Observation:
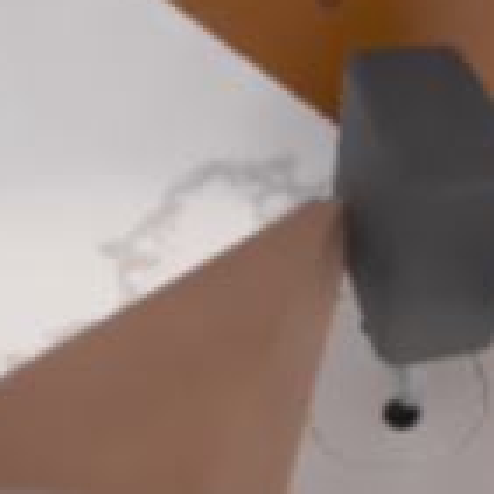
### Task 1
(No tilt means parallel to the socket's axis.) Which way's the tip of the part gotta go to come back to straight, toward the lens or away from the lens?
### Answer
Toward
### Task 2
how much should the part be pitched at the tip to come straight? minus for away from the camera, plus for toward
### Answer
+2°
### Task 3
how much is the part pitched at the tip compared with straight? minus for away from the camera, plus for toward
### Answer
-2°
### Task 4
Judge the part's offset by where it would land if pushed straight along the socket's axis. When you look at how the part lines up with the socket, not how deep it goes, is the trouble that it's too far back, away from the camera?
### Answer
Yes
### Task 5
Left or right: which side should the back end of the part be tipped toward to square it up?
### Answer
Left
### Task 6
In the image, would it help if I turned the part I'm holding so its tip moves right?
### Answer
Yes
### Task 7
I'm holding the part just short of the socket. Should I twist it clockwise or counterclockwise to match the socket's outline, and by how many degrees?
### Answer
Clockwise, 4 degrees.
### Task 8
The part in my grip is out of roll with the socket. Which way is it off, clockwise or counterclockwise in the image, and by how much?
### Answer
Counterclockwise, by 4°.
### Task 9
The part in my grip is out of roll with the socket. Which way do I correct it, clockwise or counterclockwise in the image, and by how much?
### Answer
Clockwise, by 4°.
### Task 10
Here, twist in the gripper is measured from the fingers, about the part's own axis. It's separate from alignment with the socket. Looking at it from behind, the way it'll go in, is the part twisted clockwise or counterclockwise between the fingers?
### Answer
counterclockwise
